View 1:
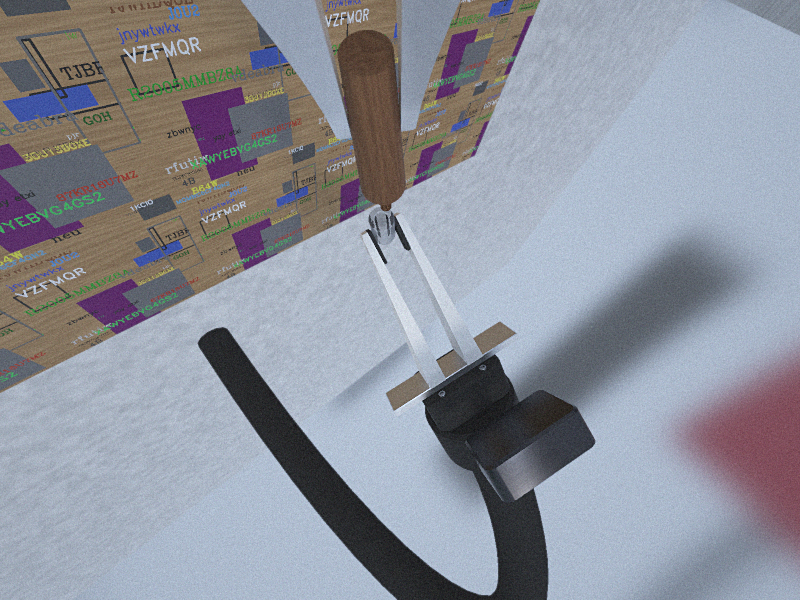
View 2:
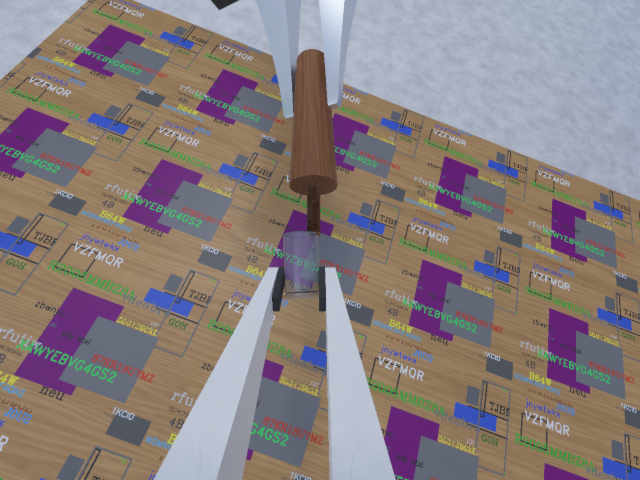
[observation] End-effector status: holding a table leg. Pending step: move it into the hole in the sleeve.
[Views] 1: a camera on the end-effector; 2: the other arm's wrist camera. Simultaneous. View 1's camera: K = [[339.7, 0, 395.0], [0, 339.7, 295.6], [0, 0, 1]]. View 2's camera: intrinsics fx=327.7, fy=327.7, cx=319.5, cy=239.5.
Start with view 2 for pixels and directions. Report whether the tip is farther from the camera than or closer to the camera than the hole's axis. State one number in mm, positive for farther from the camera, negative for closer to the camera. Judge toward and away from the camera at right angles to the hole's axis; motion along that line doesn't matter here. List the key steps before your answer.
View 2: tip at (313, 234), hole at (300, 234)
View 1: tip at (386, 206), hole at (381, 218)
Let g be the gap along the axis, d the offset away from view 2's camera, and s the offset to the right in view 2
s ≈ 5.6 mm
In view 2 it looks -0.2 mm out along the axis: 0.98 g - 0.22 d = -0.2
In view 1 it looks 5.7 mm out along the axis: 0.36 g + 0.86 d + 0.37 s = 5.7
Solving: g = 0.7 mm, d = 3.9 mm
Answer: 3.9

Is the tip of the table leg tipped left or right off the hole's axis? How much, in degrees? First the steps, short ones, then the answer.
Tip at (313, 234)
50 mm back along its center line: (312, 130)
If it were straight, that would be at (309, 126)
The difference has a component of 3.4 px right
At about 2.19 px/mm, that's 3.4 / 2.19 = 1.6 mm
Its tail end leans asin(1.6 / 50) = 2° that way, so its tip points left
Answer: left, 2°

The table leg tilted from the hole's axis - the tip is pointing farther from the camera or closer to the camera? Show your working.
Tip at (313, 234)
50 mm back along its center line: (312, 130)
If it were straight, that would be at (309, 126)
The difference has a component of 4.2 px farther from the camera
At about 1.17 px/mm, that's 4.2 / 1.17 = 3.6 mm
Its tail end leans asin(3.6 / 50) = 4° that way, so its tip points closer to the camera
Answer: closer

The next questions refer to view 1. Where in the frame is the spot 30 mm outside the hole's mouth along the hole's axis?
(377, 194)

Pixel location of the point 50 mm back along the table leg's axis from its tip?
(377, 145)

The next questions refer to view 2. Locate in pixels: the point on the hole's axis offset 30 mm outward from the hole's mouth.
(298, 165)

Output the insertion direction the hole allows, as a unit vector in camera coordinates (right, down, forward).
[0.04, 0.98, -0.20]

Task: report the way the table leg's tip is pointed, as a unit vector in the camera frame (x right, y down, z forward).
[0.01, 0.96, -0.27]

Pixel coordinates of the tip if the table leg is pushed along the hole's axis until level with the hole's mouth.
(313, 236)

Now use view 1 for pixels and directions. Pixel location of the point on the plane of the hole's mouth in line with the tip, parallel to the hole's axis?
(386, 207)
